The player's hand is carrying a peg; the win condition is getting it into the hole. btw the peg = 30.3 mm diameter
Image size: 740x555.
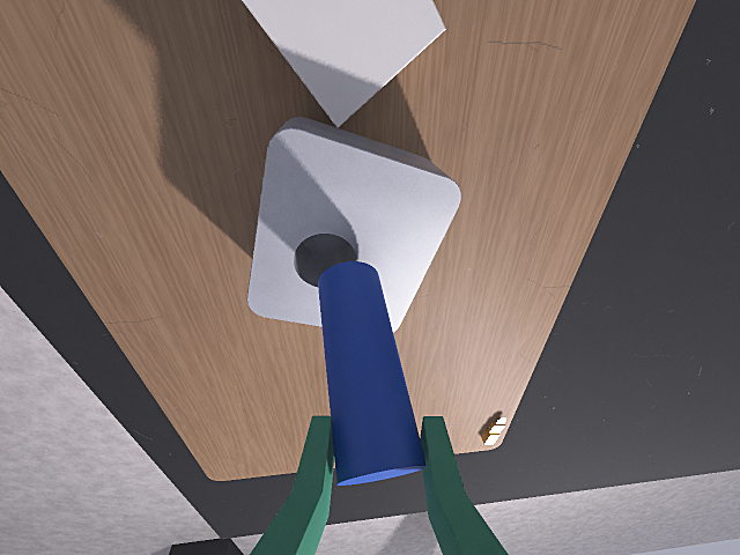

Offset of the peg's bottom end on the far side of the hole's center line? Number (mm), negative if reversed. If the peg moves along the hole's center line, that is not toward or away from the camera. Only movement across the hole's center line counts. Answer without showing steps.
+4.9

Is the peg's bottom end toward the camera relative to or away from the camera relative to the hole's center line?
Away

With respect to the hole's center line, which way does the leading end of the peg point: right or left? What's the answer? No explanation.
Left

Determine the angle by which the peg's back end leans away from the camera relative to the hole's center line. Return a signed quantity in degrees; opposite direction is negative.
+18

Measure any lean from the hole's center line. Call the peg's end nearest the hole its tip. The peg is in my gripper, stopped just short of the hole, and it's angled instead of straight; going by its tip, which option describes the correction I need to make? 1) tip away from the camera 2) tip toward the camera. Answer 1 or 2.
1
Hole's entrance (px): (325,262)
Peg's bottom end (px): (348,281)
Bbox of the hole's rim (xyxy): [293, 233, 356, 288]
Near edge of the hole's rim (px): (323,233)
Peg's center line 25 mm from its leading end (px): (356,325)
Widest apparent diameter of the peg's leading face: 61 px
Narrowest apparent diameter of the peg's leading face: 37 px
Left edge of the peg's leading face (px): (318,285)
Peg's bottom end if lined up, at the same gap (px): (325,274)
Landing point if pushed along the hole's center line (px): (347,269)
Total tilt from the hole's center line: 19°
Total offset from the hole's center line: 12.1 mm
